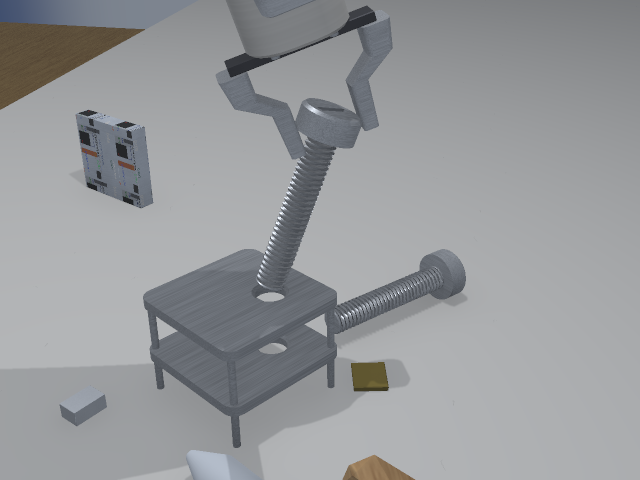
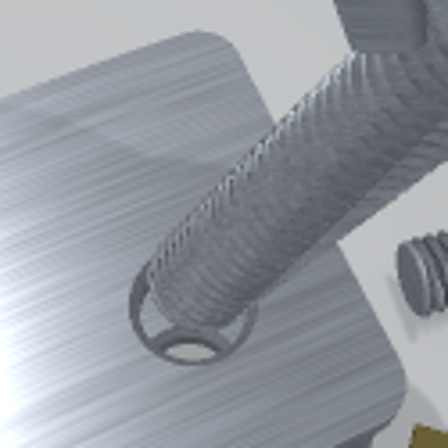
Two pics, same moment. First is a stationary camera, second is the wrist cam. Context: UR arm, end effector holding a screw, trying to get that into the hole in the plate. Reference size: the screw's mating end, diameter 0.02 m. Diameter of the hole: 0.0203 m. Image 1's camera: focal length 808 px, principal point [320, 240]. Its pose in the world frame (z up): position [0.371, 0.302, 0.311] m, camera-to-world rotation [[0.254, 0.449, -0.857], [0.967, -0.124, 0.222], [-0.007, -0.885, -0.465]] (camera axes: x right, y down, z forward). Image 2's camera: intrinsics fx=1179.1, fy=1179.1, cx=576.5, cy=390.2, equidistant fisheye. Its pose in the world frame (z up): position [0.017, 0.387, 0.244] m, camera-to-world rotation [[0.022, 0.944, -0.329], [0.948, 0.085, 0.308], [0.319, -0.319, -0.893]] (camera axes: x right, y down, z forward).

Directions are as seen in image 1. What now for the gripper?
Swing the screw's top 20° left and 3° to the near side, pivoting on its tip. Shift the screw 2.1 mm to the near side. Then guide it straight in.
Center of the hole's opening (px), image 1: [270, 291]
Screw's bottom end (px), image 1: [269, 283]
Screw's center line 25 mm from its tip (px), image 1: [281, 250]
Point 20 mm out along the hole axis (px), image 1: [269, 264]
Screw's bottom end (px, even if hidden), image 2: [195, 283]
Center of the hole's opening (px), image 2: [193, 304]
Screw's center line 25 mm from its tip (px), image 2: [251, 233]
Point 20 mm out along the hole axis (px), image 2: [195, 258]
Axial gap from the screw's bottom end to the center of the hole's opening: 4.6 mm
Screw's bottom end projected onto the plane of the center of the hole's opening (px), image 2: [195, 293]
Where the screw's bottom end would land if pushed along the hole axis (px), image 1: [269, 289]
